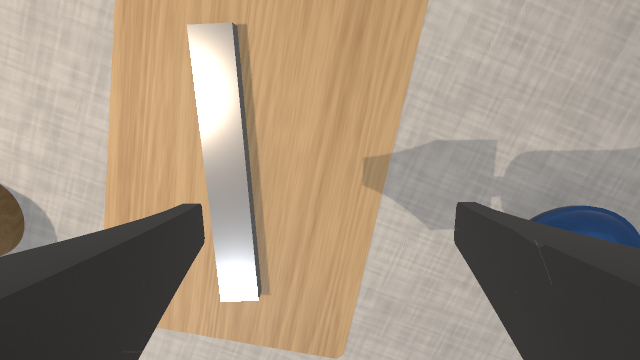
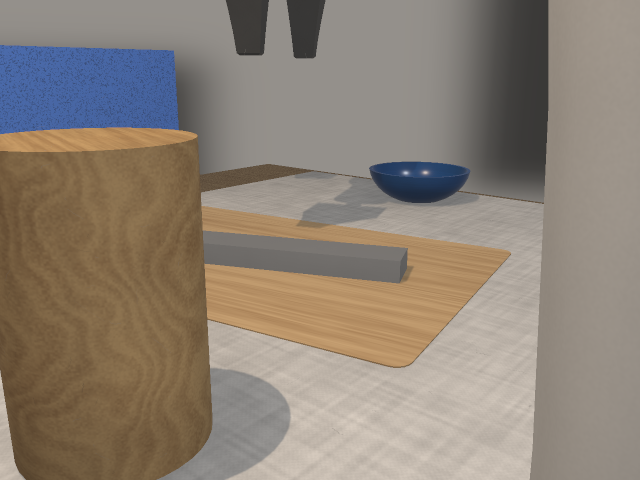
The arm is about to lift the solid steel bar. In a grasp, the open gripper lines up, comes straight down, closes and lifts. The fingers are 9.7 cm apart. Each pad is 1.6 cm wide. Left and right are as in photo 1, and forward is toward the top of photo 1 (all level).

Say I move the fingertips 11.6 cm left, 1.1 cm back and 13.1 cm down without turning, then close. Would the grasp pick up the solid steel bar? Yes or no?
No

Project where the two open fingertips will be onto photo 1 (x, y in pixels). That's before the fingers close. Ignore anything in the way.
(105, 172) and (236, 171)
